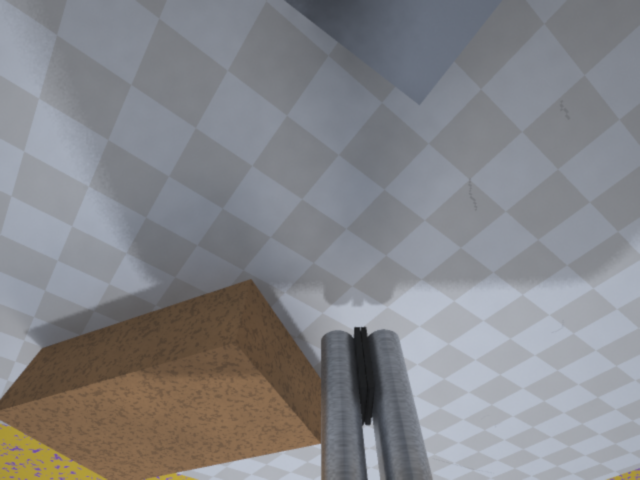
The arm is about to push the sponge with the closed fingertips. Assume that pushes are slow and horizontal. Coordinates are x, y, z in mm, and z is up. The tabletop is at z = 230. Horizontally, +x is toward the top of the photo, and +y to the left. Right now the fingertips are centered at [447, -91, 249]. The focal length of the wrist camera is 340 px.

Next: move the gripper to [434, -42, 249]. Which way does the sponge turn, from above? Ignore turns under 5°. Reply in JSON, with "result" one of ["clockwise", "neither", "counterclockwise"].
{"result": "counterclockwise"}

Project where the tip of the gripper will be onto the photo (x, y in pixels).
[212, 370]

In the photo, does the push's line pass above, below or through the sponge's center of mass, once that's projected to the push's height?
Above it
